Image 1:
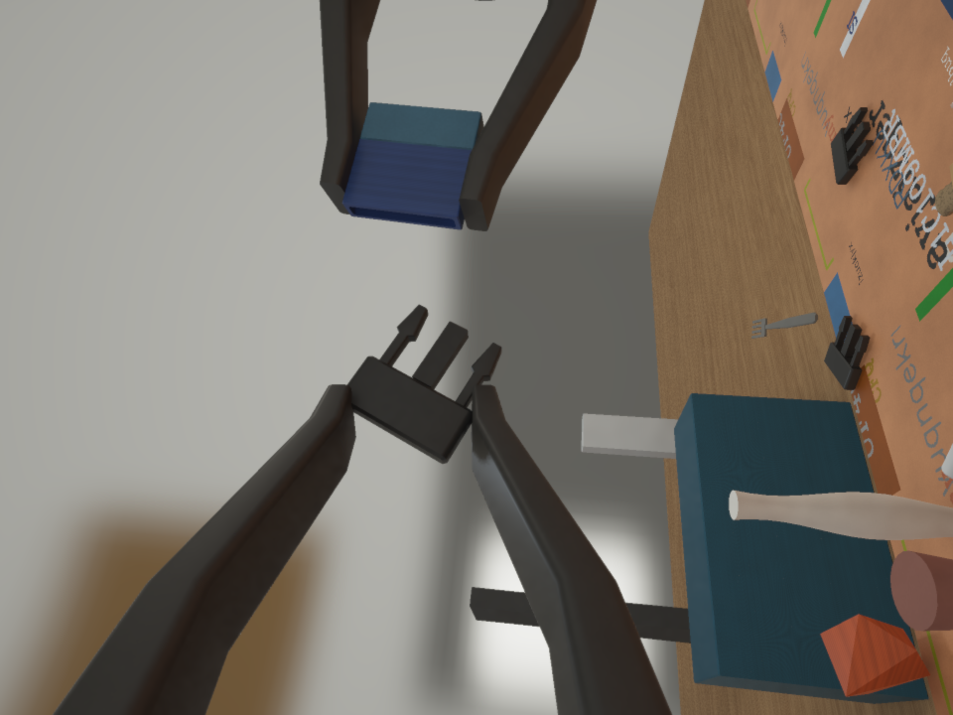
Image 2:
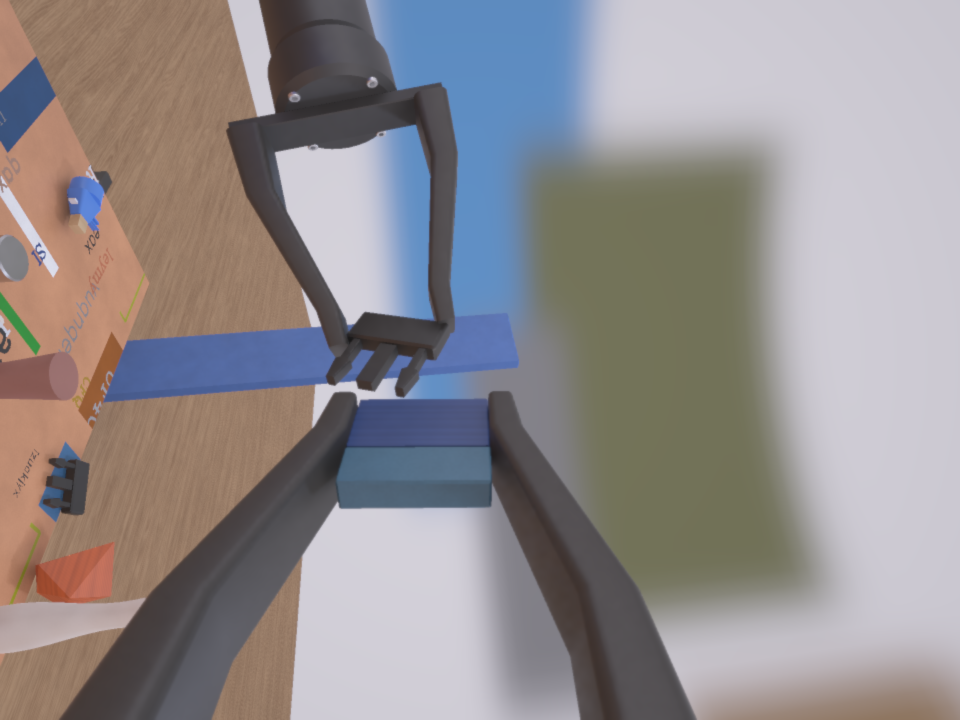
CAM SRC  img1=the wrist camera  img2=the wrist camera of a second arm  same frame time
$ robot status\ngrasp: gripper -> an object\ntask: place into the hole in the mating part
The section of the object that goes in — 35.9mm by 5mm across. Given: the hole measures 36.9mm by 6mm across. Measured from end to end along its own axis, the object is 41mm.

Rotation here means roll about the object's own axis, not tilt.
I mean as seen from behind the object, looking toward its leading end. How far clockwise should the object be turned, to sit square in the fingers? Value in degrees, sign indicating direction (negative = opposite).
4

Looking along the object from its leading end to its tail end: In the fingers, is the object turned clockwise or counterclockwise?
Clockwise

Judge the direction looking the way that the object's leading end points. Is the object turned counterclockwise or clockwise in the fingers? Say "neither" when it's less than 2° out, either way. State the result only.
Counterclockwise

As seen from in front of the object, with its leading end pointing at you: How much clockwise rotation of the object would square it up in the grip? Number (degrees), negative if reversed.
-4

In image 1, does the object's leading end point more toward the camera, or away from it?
Away
